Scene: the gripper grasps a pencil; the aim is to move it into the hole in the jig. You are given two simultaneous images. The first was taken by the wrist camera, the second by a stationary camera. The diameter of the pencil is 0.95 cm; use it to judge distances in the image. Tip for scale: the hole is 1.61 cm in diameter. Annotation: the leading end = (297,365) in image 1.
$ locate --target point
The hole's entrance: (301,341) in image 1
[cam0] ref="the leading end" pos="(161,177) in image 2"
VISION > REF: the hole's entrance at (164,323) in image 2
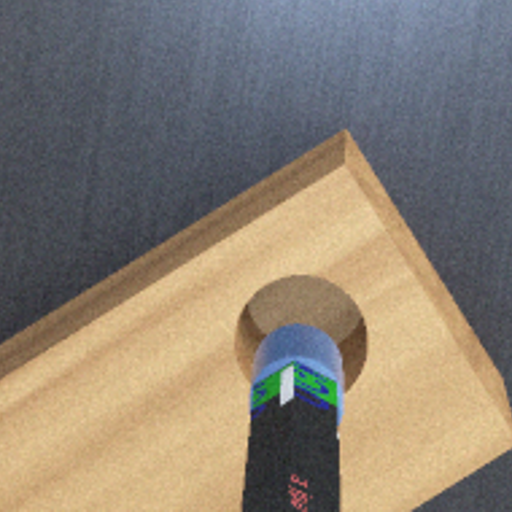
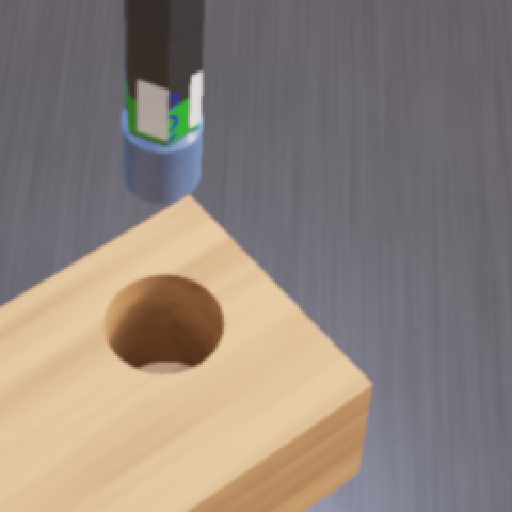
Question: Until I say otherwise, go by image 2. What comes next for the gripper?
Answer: Shift the pencil 5.0 mm towards the camera. Then slide it straight in.
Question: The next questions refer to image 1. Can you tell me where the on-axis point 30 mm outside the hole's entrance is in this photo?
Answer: (292,431)
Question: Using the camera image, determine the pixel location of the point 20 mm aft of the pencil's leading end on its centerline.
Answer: (295,439)
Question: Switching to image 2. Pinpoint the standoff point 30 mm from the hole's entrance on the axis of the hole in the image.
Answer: (160,181)
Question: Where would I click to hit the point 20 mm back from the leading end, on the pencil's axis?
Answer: (162,70)
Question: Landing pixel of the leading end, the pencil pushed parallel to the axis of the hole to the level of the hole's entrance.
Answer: (164,292)
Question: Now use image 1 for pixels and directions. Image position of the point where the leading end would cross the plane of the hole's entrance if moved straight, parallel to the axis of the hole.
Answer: (304,299)
